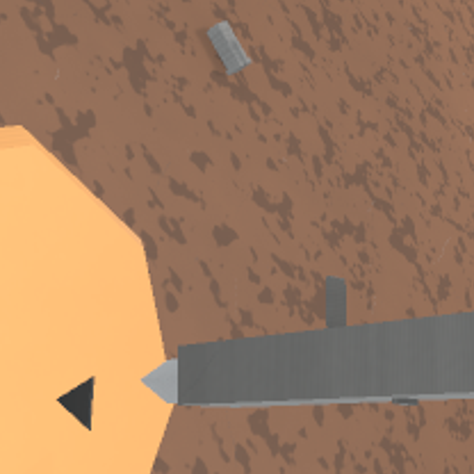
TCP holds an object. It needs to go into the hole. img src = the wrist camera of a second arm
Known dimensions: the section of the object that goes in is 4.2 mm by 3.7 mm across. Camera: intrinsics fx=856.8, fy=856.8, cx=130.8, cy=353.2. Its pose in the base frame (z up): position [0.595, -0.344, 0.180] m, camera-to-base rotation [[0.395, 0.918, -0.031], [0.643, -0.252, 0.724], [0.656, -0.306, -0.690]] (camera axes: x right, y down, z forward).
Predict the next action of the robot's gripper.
Swing the object's tail end 3° toward the bottom of the picture and 4° away from the viewer, pivoting on its tip. Roll it 3° clockwise, as seen from its tail end. Move the object 2 mm toward the bottom of the picture and 1 mm toward the viewer. Then slide it straight in.
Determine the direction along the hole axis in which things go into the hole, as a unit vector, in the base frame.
[-0.29, 0.03, -0.96]
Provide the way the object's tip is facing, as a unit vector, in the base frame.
[-0.22, 0.08, -0.97]
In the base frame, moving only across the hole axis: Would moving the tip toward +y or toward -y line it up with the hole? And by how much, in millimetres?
-y, 1 mm
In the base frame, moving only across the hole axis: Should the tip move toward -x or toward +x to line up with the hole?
+x
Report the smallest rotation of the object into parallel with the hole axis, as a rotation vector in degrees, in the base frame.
[-3, 4, 1]
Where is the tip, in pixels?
[157, 381]
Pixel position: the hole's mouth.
[80, 402]
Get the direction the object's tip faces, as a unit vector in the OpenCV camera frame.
[-0.67, 0.08, 0.74]
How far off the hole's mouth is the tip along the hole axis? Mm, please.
10 mm
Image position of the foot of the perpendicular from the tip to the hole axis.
[152, 404]
